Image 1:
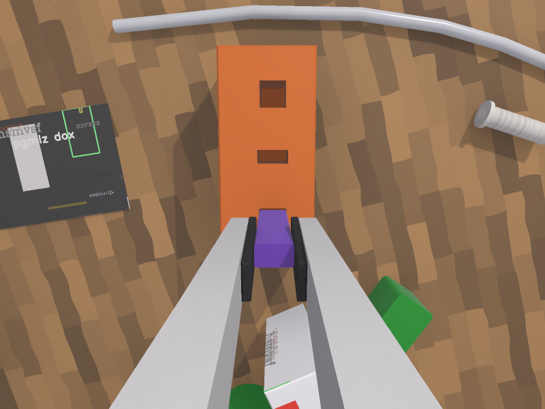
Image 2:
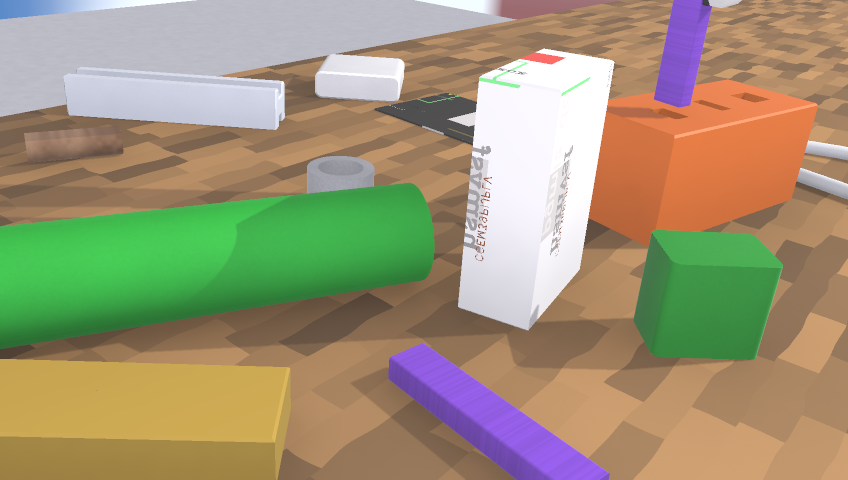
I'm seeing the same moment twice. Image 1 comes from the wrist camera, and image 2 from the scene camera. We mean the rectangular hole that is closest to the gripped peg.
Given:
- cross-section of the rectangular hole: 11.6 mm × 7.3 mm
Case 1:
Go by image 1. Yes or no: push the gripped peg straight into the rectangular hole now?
Yes. It's lined up and straight, so guide it straight in.
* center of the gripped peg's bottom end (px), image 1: (272, 218)
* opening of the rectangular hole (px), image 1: (272, 216)
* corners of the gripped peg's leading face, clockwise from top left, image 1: (259, 210), (286, 210), (286, 226), (259, 226)
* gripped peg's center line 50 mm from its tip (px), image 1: (273, 249)
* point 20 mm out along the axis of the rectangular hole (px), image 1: (272, 226)
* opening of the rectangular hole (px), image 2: (669, 113)
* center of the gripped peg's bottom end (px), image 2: (671, 102)
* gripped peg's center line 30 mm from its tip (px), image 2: (690, 13)
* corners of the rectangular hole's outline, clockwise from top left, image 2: (649, 110), (662, 108), (689, 116), (676, 119)
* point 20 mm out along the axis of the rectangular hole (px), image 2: (680, 56)
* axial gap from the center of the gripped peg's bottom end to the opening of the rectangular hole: 4.0 mm
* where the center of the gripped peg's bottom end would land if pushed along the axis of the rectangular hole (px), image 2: (669, 113)
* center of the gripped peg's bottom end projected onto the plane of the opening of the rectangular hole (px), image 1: (272, 216)
